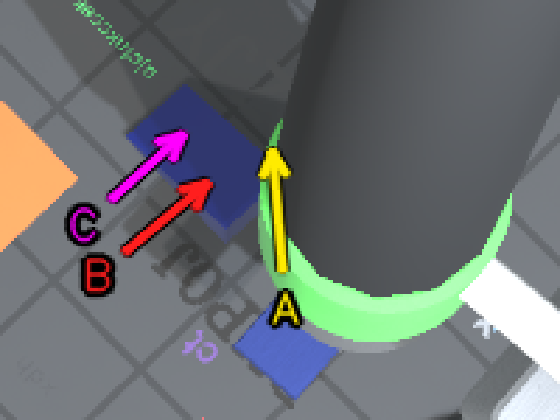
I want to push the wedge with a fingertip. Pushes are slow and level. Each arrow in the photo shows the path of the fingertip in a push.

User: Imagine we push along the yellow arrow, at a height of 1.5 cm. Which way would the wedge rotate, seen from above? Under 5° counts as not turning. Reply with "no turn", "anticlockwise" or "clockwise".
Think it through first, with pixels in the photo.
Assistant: The push goes from (282, 269) to (272, 152).
In the photo, it goes mostly up.
The center of mass is at (218, 172).
The push's line passes right of the center of mass.
Pushing up, right of the center of mass, turns it counterclockwise.
Answer: anticlockwise
